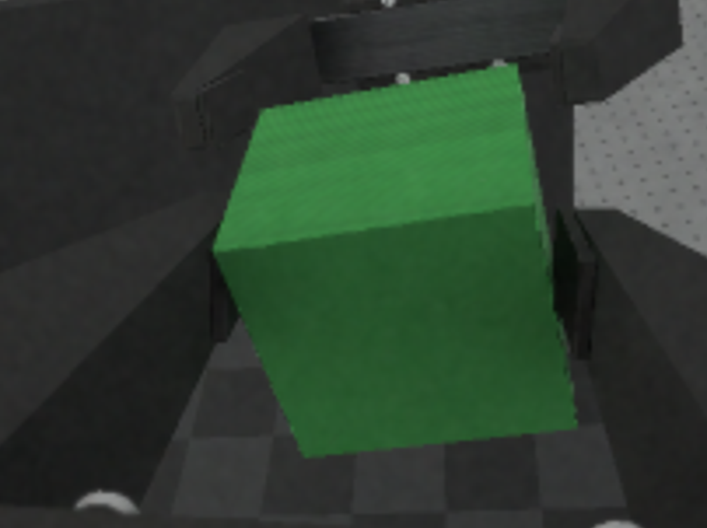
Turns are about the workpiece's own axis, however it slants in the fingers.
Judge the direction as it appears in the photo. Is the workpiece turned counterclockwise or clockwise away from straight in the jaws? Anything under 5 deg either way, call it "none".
counterclockwise

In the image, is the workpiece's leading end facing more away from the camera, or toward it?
away

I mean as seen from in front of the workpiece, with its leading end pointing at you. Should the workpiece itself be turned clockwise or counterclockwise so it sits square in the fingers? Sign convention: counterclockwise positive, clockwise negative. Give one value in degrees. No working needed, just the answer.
14
